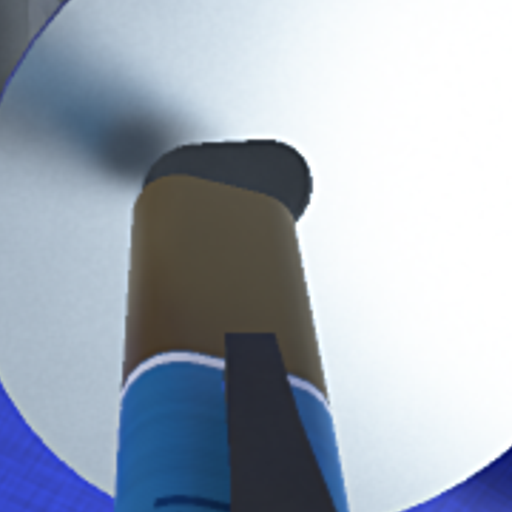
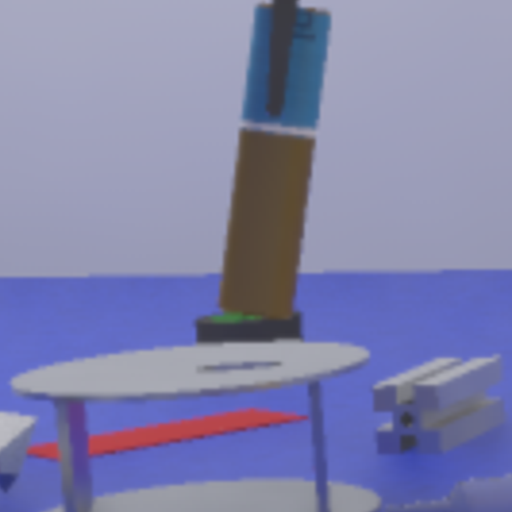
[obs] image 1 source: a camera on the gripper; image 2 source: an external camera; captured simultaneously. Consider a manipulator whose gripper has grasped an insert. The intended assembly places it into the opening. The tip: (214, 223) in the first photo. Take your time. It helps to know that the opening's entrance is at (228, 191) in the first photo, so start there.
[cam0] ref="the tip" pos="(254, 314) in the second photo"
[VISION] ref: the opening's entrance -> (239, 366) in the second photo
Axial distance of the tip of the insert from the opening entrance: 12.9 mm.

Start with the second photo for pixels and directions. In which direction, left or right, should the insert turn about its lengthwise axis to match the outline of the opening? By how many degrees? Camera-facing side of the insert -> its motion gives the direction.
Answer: Right, 15°
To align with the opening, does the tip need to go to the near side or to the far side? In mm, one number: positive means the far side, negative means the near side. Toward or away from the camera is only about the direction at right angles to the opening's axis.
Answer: 1.2
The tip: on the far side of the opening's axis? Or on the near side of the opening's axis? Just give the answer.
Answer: Near side
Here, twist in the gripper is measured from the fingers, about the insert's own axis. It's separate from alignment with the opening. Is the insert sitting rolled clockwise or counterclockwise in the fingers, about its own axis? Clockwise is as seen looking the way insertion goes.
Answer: Clockwise
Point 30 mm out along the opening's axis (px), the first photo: (294, 285)
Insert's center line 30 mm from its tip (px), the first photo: (221, 335)
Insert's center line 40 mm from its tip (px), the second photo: (274, 157)
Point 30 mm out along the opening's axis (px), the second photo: (229, 249)
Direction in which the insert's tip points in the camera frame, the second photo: [-0.12, 0.98, 0.12]
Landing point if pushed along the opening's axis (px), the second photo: (258, 365)
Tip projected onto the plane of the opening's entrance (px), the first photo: (190, 186)
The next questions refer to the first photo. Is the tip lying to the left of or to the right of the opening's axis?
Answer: Left
